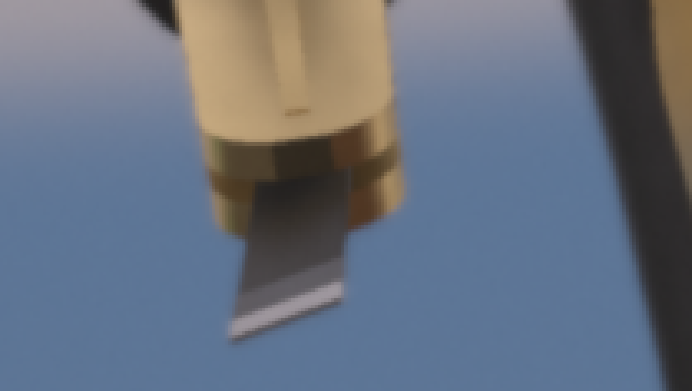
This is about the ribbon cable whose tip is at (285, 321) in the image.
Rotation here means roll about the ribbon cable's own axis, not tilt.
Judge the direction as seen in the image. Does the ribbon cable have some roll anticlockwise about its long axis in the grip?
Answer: Yes
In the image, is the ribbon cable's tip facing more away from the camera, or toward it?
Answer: Toward
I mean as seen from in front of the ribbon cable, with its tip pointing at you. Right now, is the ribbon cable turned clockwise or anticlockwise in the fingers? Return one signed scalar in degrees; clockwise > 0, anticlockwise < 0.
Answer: -14
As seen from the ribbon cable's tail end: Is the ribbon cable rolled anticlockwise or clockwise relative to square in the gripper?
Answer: Clockwise
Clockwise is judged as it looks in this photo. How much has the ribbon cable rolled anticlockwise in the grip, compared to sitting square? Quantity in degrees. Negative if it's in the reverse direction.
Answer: 14
